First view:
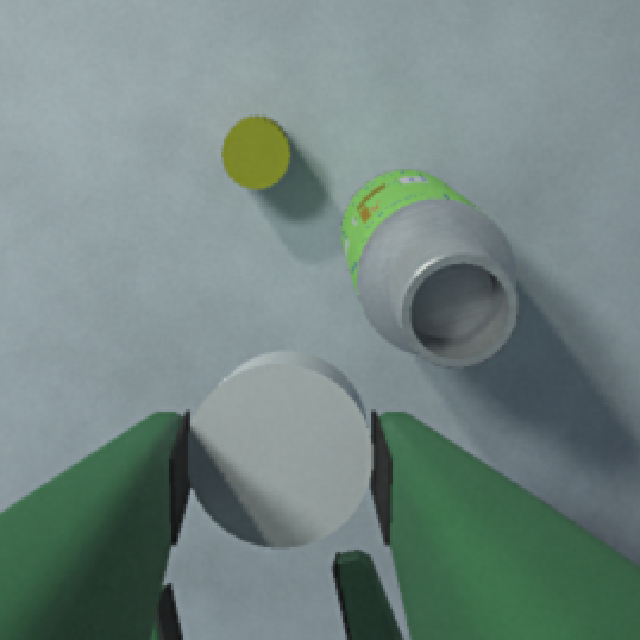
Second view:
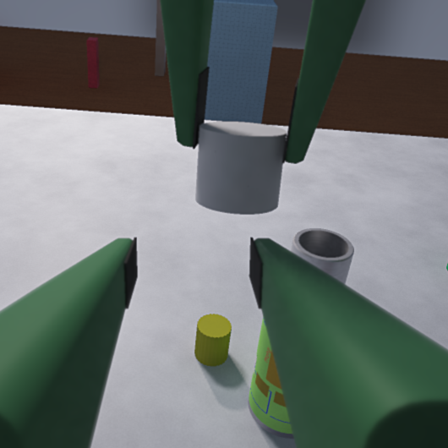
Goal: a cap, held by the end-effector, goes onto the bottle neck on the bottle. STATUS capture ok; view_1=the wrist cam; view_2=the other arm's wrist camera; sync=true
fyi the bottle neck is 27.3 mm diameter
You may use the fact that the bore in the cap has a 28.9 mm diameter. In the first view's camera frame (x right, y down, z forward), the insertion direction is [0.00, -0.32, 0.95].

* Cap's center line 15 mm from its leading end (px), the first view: (283, 443)
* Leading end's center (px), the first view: (287, 431)
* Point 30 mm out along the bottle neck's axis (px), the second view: (337, 184)
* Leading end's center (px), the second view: (236, 201)
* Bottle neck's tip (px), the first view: (459, 312)
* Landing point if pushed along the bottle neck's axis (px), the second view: (230, 250)
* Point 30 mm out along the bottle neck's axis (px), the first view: (485, 348)
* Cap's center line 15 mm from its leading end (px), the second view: (239, 165)
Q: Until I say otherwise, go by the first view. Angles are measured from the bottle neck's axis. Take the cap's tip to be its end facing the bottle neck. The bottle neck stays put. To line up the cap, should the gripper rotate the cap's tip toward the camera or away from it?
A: Rotate the tip 12° toward the camera.
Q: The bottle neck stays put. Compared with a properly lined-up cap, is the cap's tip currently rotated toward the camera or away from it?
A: The tip is rotated 12° away from the camera.
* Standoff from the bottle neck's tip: 24.1 mm
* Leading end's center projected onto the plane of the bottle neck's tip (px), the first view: (286, 394)
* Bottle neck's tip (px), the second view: (323, 243)
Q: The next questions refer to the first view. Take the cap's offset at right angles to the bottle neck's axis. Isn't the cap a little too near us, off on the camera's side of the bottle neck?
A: No
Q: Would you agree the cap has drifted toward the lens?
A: No
